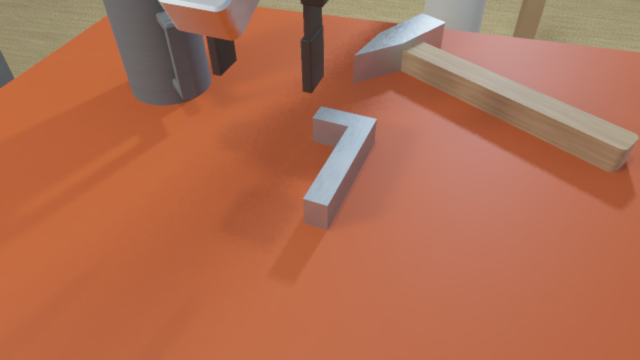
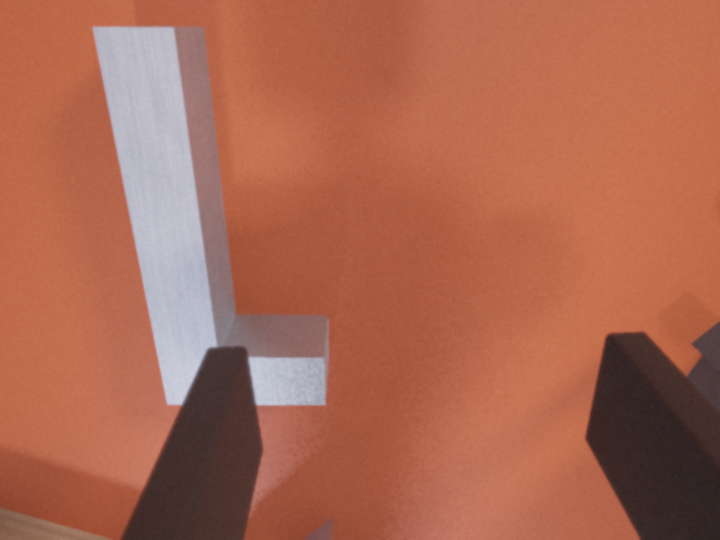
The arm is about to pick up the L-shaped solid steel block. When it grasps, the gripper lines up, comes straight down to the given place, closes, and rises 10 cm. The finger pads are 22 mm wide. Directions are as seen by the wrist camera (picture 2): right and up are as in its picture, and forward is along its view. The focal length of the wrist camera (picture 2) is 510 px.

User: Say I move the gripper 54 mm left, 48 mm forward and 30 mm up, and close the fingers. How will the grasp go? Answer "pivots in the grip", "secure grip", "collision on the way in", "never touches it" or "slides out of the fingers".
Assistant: secure grip

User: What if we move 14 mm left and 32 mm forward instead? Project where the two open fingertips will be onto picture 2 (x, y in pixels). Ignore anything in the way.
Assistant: (228, 367) and (478, 358)

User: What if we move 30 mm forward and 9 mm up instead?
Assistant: (281, 333) and (536, 324)
